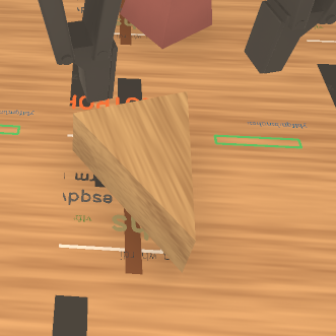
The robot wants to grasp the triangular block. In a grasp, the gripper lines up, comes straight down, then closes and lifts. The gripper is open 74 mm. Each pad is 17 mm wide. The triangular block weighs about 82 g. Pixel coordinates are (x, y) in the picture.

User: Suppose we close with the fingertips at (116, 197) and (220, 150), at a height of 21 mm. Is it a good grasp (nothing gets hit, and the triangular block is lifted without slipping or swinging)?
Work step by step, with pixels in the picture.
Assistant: Way in: clear.
The fingers overlap it by 18 mm from their tips.
Width at the pads: 44 mm
Once gripped, the pads press on it about 20° from head-on.
Weight: about 82 g
Center of mass: (145, 160), 14 mm horizontally from the middle of where it's gripped
The pads can hold that.
Answer: Yes.
